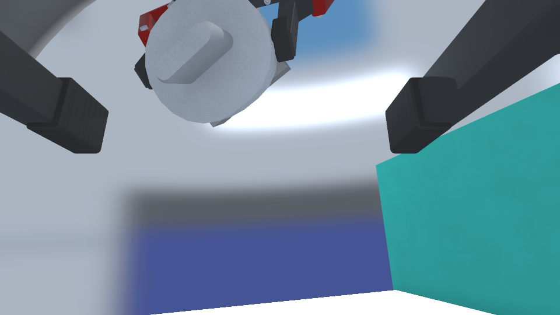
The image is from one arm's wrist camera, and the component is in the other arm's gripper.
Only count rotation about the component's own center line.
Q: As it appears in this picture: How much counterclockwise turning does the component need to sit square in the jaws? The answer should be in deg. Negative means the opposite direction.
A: -27

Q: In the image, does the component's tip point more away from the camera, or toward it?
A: Toward

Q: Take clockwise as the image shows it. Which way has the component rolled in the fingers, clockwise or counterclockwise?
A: Counterclockwise
